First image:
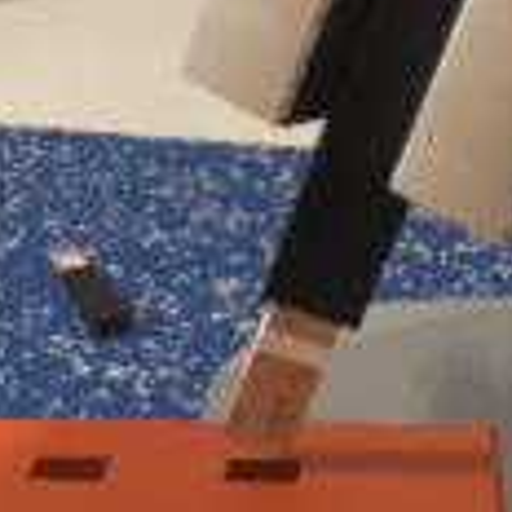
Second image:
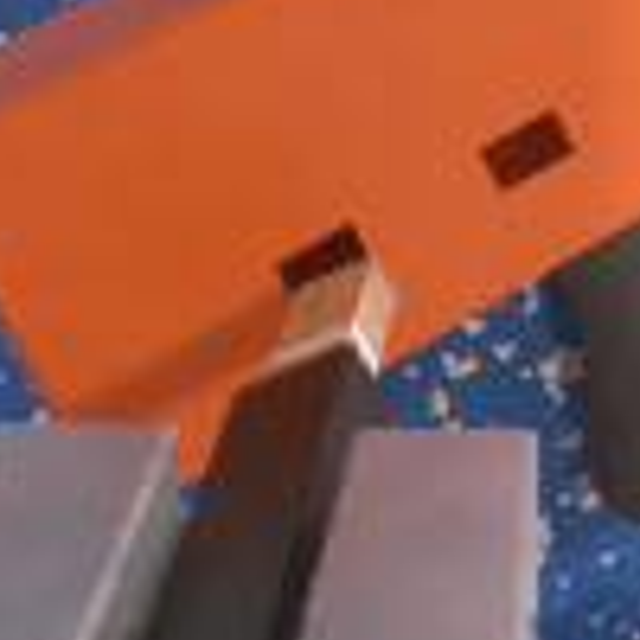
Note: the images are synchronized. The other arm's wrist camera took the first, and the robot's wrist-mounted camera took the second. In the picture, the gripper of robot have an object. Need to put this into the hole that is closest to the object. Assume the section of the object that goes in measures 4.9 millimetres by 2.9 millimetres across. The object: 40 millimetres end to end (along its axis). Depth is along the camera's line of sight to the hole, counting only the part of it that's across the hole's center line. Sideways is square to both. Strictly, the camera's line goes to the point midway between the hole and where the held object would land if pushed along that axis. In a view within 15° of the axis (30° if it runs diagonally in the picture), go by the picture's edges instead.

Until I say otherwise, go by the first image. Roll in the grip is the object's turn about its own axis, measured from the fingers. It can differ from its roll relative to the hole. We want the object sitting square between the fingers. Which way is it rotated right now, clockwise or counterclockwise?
Right now it's rotated counterclockwise, by 27°.
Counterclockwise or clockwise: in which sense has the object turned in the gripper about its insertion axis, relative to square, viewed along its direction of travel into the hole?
Counterclockwise
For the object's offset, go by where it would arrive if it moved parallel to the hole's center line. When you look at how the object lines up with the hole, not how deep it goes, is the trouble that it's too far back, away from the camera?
Yes
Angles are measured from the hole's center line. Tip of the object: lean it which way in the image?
Right
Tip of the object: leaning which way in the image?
Left
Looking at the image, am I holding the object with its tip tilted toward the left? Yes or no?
Yes
